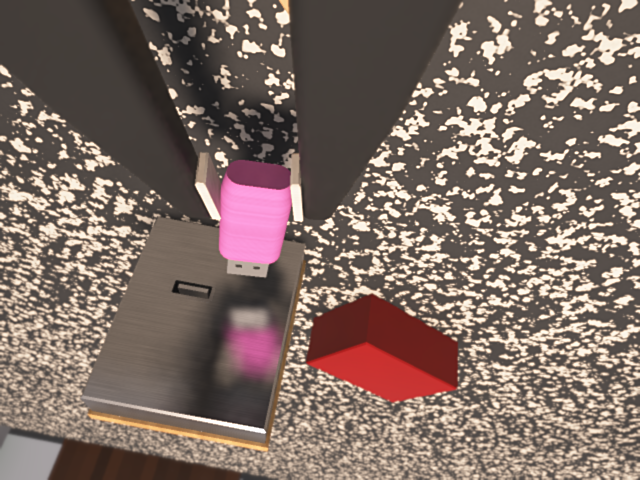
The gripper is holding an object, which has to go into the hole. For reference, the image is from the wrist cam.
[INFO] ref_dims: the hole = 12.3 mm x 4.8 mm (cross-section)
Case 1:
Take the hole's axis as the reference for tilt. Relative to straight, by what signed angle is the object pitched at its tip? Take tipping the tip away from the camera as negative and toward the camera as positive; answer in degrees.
-3.7°

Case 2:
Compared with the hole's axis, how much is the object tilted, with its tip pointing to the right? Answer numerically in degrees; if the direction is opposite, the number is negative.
-4.2

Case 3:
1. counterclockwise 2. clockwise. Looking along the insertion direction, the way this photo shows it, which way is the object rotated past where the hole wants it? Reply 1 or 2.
1

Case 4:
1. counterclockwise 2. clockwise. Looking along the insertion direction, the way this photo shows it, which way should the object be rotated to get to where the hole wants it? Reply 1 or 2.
2

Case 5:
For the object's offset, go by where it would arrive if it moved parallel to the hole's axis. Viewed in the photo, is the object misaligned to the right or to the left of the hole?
Right

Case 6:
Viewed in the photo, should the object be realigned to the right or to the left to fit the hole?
Left
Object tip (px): [247, 269]
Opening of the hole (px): [192, 289]
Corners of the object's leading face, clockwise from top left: [228, 260], [267, 264], [266, 277], [226, 273]
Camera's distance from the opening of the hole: 17.3 cm
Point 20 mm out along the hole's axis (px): [184, 256]
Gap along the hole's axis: 0.0122 m
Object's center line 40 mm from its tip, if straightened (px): [243, 185]
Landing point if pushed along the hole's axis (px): [248, 288]
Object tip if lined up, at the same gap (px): [187, 270]
